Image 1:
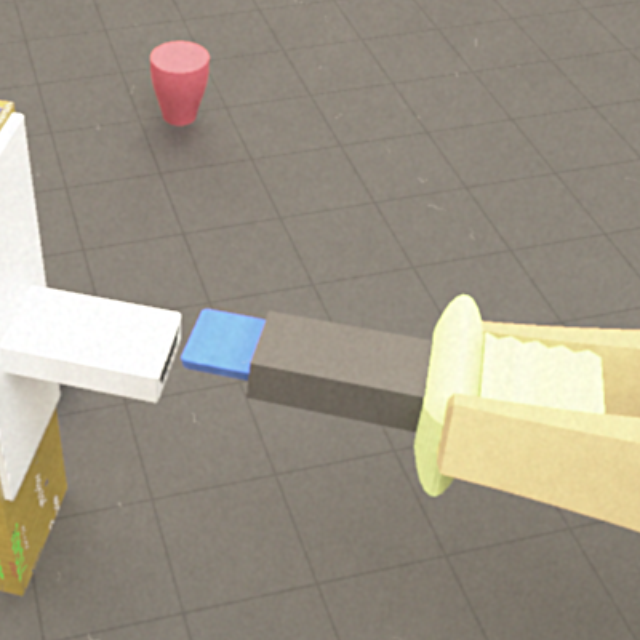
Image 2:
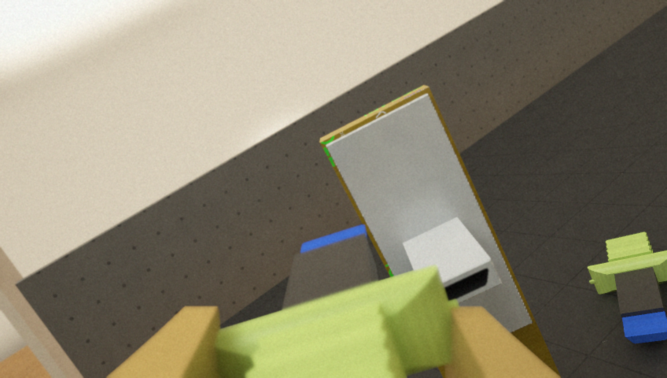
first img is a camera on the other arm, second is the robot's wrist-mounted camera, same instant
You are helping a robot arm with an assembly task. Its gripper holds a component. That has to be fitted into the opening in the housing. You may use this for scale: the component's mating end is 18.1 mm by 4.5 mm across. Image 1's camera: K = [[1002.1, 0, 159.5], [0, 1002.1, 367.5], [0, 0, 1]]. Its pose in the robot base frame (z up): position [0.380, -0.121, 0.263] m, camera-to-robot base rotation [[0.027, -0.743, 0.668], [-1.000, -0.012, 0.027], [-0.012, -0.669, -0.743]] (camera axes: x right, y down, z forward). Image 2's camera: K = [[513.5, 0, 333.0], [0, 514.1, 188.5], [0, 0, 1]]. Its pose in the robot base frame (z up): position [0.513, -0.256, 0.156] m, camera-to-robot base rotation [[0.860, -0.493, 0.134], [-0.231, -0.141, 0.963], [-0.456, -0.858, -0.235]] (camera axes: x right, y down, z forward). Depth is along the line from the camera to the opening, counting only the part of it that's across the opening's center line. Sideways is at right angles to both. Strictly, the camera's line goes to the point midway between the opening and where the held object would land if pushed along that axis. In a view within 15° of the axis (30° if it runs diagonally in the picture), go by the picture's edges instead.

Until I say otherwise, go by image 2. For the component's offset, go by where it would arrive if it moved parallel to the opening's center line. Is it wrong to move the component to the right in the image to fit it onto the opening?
No

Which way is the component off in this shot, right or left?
It's off to the left.

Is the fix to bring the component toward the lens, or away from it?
Away from the lens, 33 mm.

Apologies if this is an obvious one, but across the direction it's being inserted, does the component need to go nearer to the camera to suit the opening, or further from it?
further

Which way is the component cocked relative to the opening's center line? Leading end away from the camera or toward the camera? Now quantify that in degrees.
Away, 1.0 degrees

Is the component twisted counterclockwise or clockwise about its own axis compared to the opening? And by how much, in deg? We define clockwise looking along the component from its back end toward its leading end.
Clockwise, 8.6 degrees

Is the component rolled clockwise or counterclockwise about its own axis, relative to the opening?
Clockwise

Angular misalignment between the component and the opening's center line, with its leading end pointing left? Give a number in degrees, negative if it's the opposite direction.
-1.3

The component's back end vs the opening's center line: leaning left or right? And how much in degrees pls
Left, 1.3 degrees
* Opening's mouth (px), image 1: [169, 357]
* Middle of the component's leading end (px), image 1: [192, 340]
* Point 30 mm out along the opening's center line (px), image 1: [285, 380]
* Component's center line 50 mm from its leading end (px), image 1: [434, 387]
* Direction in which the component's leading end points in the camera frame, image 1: [-0.96, -0.19, 0.21]
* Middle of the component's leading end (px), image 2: [335, 240]
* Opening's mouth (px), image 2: [462, 287]
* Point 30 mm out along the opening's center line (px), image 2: [493, 340]
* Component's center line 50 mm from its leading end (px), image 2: [333, 336]
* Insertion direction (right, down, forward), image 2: [-0.02, -0.26, 0.97]
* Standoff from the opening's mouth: 12 mm
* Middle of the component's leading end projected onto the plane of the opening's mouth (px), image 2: [334, 226]
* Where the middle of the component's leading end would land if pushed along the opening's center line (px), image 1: [136, 330]
